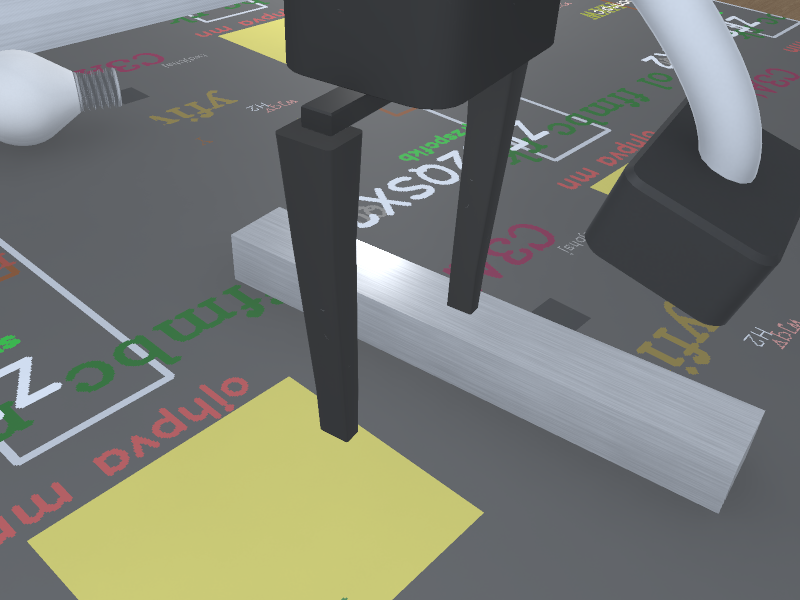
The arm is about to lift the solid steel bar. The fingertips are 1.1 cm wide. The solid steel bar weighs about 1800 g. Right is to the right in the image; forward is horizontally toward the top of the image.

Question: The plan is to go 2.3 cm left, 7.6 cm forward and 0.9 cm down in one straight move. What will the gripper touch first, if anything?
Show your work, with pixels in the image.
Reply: Path of the gripper's tip: (406, 361) to (352, 262)
Height above the table: 5.2 cm to 4.3 cm
Nothing is in the way.
Answer: Nothing
